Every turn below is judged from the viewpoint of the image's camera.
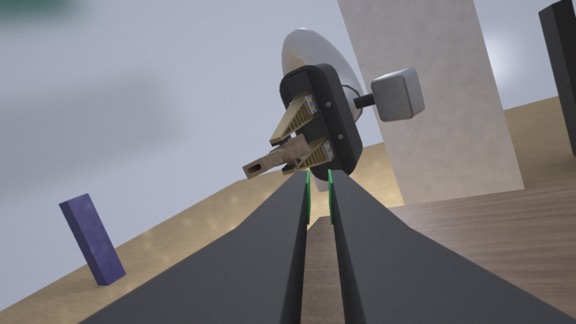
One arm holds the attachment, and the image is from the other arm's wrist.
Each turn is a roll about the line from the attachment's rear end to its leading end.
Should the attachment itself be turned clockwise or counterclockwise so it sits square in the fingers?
Clockwise
